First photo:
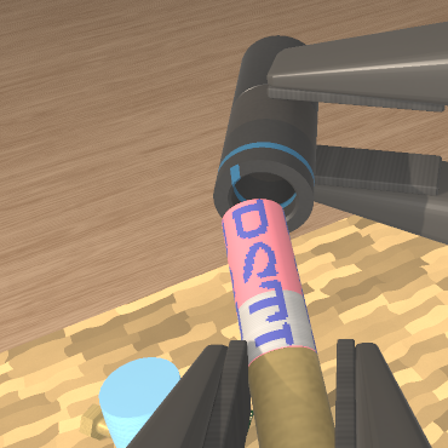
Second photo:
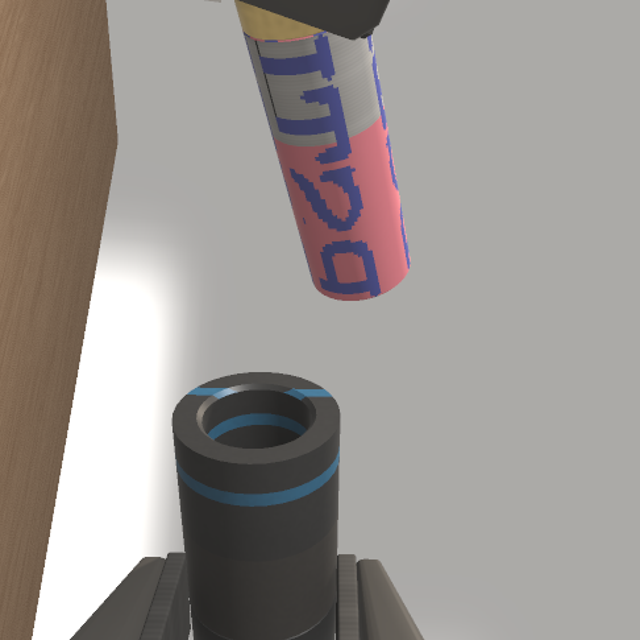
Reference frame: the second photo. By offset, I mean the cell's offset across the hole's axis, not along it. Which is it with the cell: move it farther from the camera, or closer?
Move it farther from the camera, 1 mm.
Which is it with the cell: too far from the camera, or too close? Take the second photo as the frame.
Too close to the camera, 1 mm.
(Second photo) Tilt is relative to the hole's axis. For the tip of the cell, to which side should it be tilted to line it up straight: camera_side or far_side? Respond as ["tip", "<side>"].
["tip", "camera_side"]
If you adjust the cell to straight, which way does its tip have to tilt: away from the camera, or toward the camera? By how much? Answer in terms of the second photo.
Toward the camera, 13 degrees
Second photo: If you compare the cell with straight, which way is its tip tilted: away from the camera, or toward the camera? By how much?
Away from the camera, 13 degrees
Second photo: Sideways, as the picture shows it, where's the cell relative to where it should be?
Too far right
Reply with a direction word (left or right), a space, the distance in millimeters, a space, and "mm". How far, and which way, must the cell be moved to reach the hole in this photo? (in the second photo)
left 12 mm
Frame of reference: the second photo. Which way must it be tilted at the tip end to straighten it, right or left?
left
